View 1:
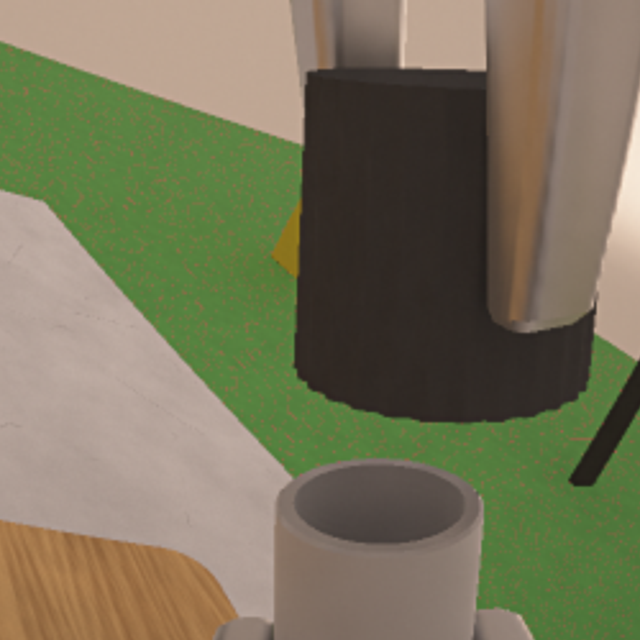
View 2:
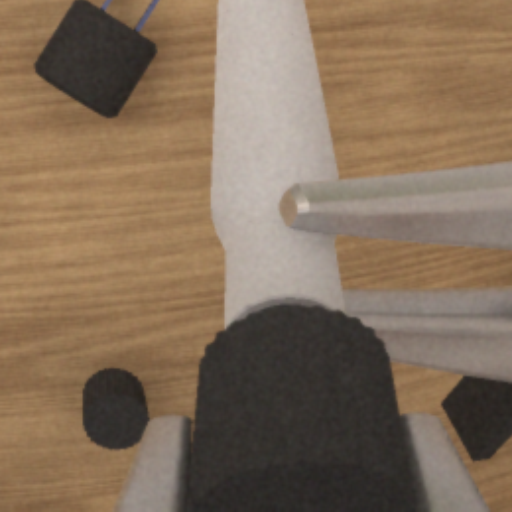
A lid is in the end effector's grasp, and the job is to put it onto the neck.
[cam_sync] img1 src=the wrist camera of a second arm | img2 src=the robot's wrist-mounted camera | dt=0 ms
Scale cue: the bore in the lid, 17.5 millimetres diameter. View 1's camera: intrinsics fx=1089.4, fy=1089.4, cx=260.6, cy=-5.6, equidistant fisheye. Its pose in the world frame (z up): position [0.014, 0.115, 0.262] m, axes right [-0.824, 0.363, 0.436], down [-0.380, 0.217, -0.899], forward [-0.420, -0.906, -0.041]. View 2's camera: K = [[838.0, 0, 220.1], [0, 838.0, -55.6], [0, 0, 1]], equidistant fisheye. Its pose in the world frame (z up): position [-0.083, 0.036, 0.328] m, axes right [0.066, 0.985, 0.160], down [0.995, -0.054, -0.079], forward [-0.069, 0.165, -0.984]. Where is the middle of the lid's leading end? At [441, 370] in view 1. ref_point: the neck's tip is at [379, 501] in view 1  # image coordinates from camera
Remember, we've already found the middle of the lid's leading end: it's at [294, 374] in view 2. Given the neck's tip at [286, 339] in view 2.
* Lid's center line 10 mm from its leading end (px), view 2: [297, 438]
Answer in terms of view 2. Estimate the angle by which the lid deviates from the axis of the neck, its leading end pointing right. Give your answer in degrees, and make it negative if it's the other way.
1.3
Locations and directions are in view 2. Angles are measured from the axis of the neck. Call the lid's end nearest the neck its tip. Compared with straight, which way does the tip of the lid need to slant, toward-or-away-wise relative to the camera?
Toward the camera
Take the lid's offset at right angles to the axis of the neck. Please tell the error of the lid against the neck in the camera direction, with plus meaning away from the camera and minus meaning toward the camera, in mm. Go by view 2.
-5 mm
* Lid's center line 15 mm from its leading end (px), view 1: [454, 173]
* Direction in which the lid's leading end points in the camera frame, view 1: [-0.04, 1.00, -0.01]
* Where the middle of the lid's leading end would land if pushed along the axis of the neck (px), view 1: [435, 490]
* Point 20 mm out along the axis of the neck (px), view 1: [387, 253]
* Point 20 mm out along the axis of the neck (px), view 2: [294, 463]
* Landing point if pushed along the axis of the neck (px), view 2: [290, 313]
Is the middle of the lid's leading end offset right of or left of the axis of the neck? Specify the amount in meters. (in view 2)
0.001 m right
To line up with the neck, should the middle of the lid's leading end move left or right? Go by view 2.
Left
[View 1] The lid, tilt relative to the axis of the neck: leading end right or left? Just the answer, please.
Left
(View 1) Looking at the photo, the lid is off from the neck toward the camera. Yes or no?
No
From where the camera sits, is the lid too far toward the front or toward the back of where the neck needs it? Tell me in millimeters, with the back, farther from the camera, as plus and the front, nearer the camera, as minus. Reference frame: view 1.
+2 mm
